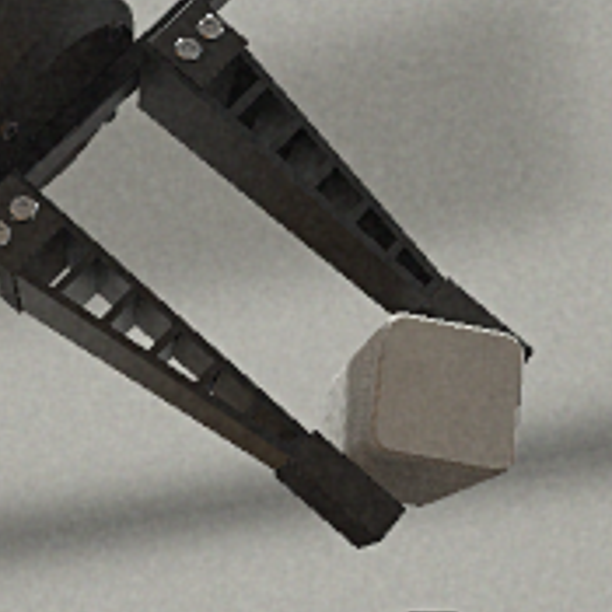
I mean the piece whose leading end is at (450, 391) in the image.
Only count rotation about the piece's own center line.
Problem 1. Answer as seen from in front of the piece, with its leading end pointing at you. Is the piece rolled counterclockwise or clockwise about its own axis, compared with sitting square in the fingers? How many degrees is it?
32° counterclockwise

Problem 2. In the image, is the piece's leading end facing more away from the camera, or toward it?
toward

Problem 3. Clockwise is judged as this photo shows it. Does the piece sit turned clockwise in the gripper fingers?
no
